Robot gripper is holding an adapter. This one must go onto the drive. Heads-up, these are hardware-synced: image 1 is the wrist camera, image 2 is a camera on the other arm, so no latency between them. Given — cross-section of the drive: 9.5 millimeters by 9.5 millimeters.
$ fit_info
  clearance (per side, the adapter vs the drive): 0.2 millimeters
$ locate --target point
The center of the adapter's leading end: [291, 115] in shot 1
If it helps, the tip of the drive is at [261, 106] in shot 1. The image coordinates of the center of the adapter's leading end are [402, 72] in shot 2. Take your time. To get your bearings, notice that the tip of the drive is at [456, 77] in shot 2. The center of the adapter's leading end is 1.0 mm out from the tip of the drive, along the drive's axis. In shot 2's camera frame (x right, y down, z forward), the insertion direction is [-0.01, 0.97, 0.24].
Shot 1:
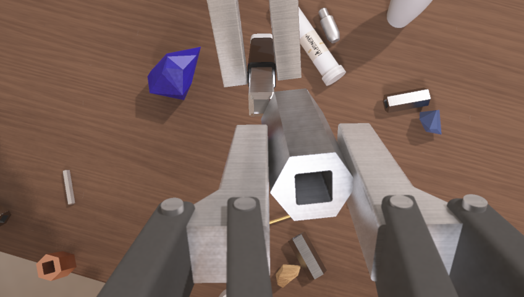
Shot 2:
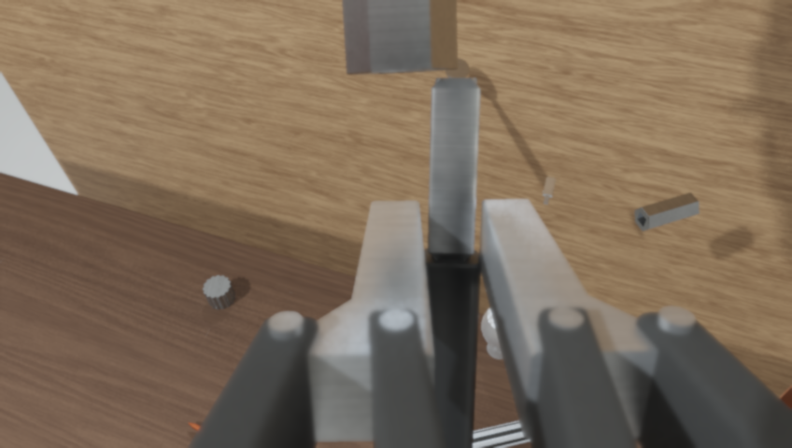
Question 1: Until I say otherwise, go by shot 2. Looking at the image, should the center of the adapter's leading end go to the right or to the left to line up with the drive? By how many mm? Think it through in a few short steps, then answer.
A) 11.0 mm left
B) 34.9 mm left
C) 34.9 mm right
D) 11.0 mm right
Leading end at [402, 72], drive at [456, 77]
Gap along the axis ≈ 1.0 mm
Pushed straight on, it lands at [402, 77]
Its miss has a component of 54.3 px to the left
Scale that way ≈ 4.95 px/mm
Offset = 54.3 / 4.95 = 11.0 mm
So: D
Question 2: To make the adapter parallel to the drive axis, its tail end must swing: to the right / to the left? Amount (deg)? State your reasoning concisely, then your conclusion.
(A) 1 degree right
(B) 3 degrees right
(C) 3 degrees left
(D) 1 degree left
Leading end at [402, 72]
10 mm back along its center line: [400, 21]
If it were straight, that would be at [402, 21]
The difference has a component of 2.7 px to the left
At about 4.96 px/mm, that's 2.7 / 4.96 = 0.5 mm
Its tail end leans asin(0.5 / 10) = 3° that way, so its leading end points to the right
So: B
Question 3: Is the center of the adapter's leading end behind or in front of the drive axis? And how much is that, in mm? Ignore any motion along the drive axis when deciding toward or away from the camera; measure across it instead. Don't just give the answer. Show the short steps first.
Shot 2: leading end at [402, 72], drive at [456, 77]
Shot 1: leading end at [291, 115], drive at [261, 106]
Let g be the gap along the axis, d the offset away from shot 2's camera, and s the offset to the right in shot 2
s ≈ -11.0 mm
In shot 2 it looks 1.0 mm out along the axis: 1.0 g = 1.0
In shot 1 it looks 3.1 mm out along the axis: 0.36 g + 0.93 d + 0.07 s = 3.1
Solving: g = 1.0 mm, d = 3.8 mm
So: 3.8 mm behind
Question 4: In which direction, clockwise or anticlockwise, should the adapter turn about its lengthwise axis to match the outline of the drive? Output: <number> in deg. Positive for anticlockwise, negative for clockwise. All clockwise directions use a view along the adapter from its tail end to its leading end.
-4
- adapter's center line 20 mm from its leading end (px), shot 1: [299, 139]
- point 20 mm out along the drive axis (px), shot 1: [261, 129]
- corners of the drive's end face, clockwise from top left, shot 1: [250, 96], [271, 96], [272, 116], [251, 116]
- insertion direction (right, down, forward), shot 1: [0.01, -0.46, 0.89]
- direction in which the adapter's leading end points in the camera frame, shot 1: [-0.05, -0.46, 0.89]
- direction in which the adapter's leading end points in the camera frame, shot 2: [0.04, 0.97, 0.23]
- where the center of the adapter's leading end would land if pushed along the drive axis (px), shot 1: [291, 114]
